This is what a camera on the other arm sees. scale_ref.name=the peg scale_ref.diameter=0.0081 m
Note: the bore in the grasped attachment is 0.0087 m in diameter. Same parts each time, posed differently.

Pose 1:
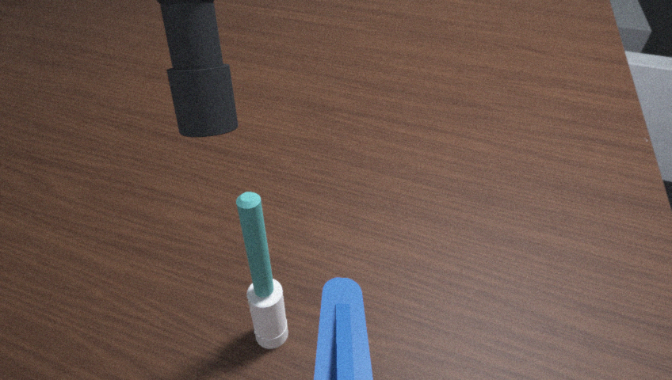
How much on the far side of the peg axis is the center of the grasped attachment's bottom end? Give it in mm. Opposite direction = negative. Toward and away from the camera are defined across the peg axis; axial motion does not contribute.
-4

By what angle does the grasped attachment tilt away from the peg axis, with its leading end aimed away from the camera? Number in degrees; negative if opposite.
-18.9

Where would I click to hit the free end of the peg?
x=247, y=196

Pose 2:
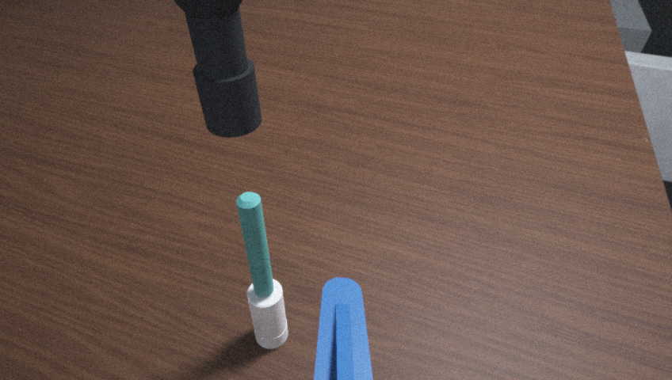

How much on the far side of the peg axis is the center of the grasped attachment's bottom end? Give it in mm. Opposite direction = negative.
0

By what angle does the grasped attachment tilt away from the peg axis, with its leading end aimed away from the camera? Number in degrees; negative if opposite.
0.5

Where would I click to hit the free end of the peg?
x=247, y=196

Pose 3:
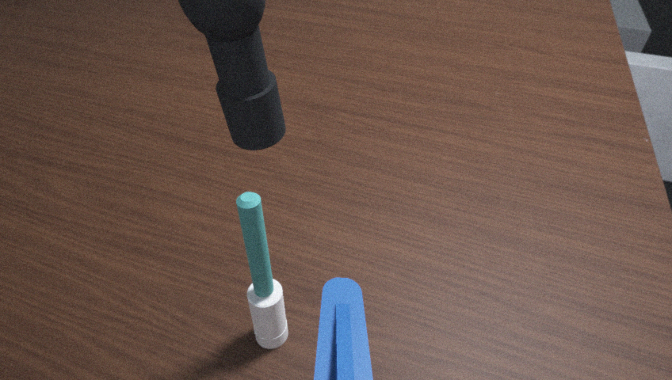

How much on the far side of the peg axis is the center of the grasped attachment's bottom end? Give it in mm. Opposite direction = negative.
-3

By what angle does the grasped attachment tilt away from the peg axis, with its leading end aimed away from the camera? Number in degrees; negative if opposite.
5.2

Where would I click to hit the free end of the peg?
x=247, y=196

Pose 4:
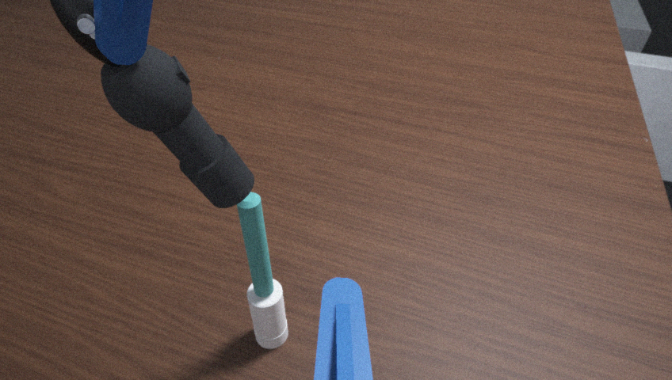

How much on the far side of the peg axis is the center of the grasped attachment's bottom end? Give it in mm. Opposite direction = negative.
-2

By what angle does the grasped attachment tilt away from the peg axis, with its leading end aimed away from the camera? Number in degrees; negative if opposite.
2.6

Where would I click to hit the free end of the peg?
x=247, y=196

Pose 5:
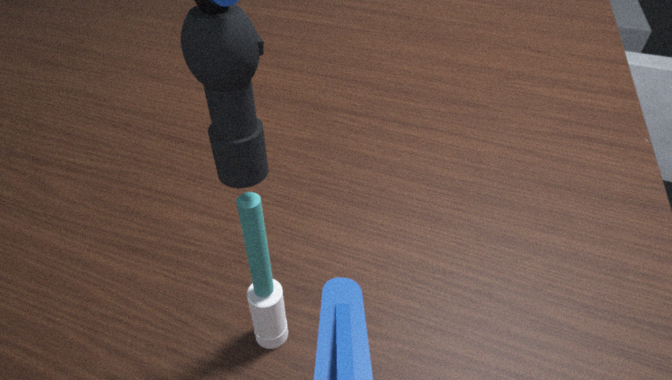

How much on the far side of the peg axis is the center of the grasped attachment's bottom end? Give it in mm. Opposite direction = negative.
0

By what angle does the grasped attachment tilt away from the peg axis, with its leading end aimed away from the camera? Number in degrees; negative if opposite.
0.0

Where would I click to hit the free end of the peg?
x=247, y=196

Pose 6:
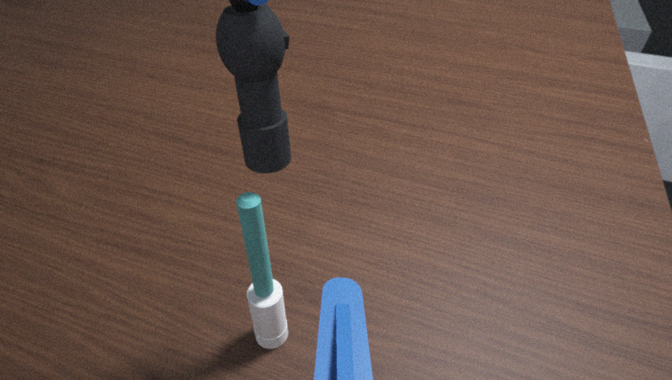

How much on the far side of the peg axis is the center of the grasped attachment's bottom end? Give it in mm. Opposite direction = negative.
10

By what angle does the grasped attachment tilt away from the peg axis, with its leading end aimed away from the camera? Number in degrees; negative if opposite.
-1.8

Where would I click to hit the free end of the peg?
x=247, y=196

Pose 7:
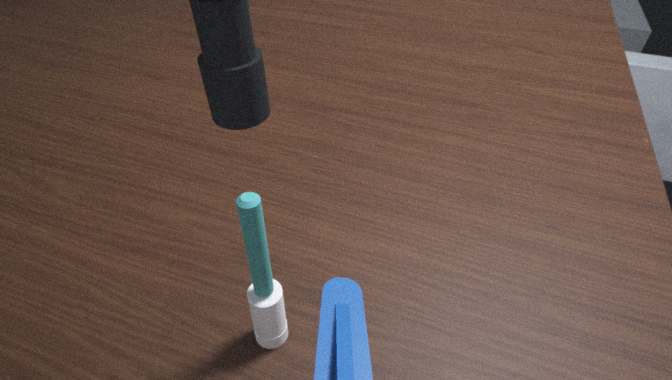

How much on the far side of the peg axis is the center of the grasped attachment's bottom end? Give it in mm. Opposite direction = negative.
-4

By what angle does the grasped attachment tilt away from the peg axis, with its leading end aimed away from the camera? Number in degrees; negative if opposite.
1.3

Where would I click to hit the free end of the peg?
x=247, y=196

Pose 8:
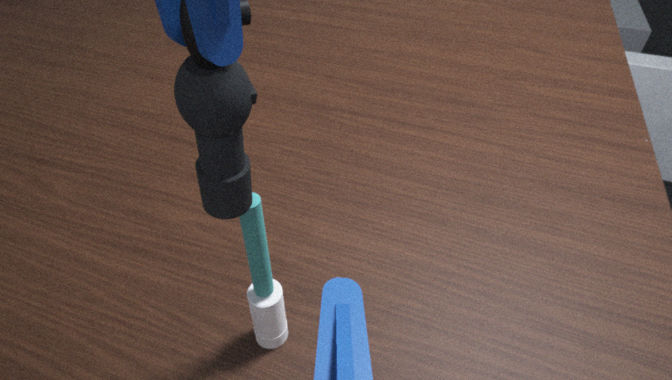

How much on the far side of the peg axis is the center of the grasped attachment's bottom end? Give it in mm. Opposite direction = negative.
-2

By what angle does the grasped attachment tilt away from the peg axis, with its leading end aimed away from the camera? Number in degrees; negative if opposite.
6.7

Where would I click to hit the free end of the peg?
x=247, y=196
